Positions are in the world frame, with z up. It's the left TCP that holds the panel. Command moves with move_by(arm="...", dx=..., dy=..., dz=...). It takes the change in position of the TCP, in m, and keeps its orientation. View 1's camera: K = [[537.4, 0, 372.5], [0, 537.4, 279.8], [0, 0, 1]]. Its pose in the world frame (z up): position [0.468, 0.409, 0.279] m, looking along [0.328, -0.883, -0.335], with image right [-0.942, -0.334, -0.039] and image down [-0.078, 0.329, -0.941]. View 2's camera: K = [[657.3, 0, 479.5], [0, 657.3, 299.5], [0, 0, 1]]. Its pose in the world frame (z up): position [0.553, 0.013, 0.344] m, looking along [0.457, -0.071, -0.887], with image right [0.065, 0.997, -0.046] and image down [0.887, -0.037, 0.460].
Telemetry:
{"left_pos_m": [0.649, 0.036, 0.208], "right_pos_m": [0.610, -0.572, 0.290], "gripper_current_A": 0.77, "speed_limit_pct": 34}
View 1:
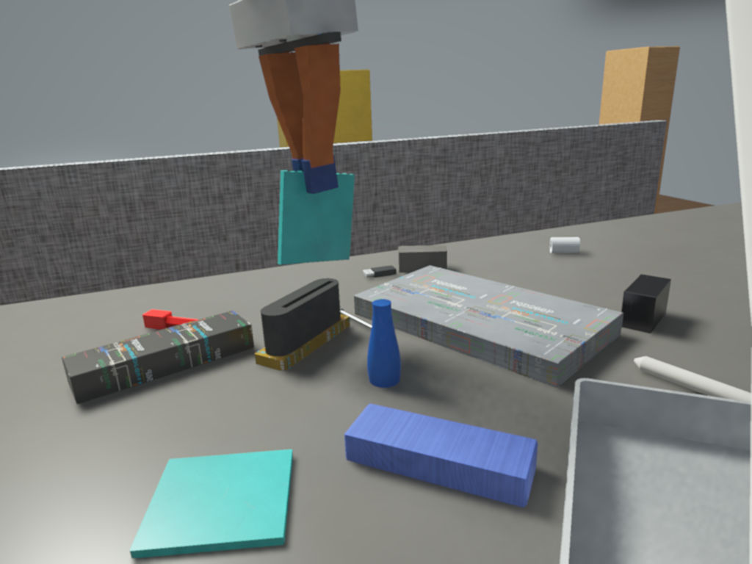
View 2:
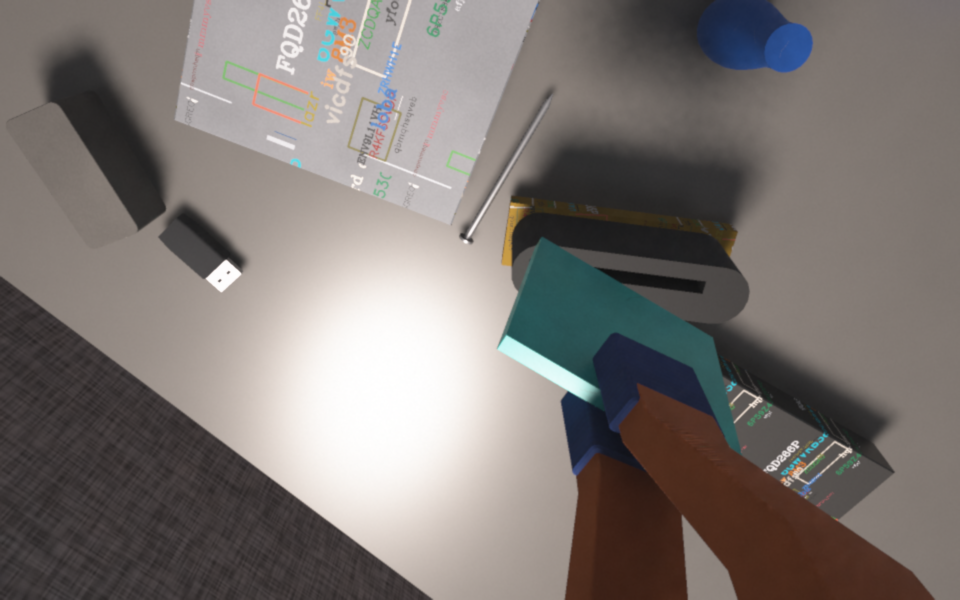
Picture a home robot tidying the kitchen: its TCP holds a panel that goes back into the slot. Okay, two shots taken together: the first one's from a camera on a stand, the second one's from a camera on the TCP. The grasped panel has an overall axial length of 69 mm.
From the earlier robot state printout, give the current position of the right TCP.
[0.610, -0.572, 0.290]

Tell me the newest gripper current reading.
0.77 A

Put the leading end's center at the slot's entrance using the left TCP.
move_by(arm="left", dx=0.007, dy=0.002, dz=-0.027)
